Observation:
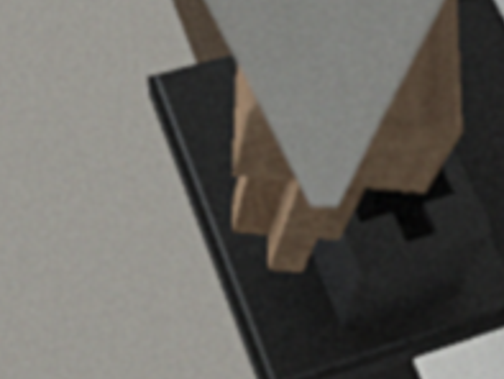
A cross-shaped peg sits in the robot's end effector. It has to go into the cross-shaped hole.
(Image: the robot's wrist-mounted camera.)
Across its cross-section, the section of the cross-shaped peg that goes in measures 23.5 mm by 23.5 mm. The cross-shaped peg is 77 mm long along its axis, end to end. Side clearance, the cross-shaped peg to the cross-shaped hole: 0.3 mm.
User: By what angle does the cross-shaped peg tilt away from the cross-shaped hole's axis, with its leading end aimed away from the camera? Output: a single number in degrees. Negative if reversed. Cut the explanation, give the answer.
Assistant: 2
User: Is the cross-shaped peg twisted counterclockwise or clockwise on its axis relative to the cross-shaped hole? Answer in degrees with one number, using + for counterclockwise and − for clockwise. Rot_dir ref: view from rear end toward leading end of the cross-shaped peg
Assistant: -21
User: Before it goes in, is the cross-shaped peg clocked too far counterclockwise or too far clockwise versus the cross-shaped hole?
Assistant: clockwise
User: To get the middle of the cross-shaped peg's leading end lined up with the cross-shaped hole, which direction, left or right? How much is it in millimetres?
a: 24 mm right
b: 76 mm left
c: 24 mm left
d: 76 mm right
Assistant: a
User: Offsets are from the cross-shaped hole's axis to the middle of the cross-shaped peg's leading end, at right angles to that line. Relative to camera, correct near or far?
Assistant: Far
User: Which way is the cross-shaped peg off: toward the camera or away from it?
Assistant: Toward the camera, 17 mm.
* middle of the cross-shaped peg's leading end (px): (286, 220)
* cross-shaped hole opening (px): (401, 193)
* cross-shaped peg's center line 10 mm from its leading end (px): (293, 201)
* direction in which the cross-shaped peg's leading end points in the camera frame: [-0.18, 0.33, 0.93]
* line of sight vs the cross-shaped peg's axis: 25°
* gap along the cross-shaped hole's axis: 6 mm
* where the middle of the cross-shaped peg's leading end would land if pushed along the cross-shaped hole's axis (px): (284, 233)
